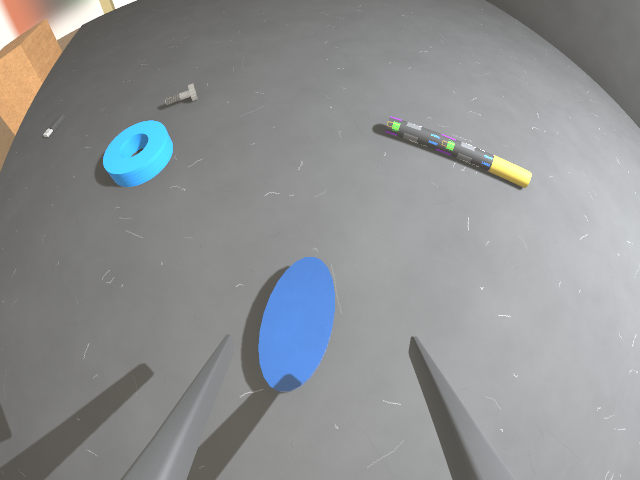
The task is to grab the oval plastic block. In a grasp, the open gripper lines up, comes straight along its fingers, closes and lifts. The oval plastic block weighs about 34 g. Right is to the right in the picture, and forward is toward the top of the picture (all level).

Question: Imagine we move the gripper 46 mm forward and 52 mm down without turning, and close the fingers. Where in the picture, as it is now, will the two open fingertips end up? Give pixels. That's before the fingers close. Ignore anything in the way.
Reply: (262, 282) and (379, 283)

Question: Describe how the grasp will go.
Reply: It slips out of the fingers as they lift.

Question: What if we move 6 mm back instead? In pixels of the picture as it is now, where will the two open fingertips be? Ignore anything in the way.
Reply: (232, 356) and (410, 358)

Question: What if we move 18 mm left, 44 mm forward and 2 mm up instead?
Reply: (206, 245) and (362, 247)

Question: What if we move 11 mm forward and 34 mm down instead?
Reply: (252, 332) and (391, 334)

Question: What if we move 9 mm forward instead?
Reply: (235, 322) and (407, 324)

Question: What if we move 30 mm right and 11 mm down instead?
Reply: (308, 349) and (463, 343)

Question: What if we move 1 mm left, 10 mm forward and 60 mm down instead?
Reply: (259, 342) and (380, 343)

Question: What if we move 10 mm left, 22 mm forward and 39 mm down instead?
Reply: (238, 313) and (369, 316)
